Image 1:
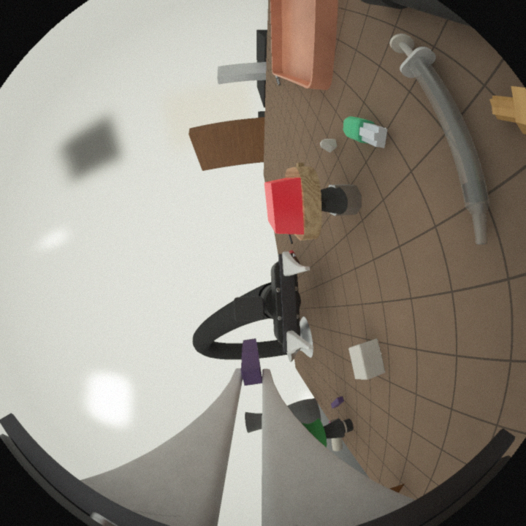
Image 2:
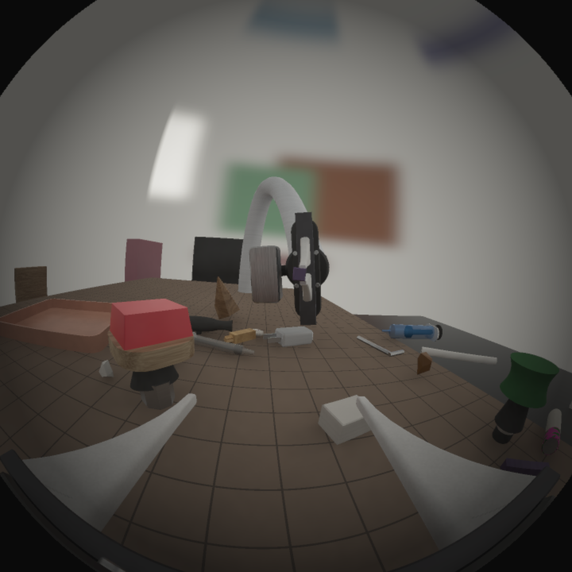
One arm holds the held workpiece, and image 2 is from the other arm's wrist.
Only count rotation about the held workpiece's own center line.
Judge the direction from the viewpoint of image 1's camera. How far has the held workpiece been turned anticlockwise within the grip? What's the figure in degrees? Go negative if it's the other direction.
9
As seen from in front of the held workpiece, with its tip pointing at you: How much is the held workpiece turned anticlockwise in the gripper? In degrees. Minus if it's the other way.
-9
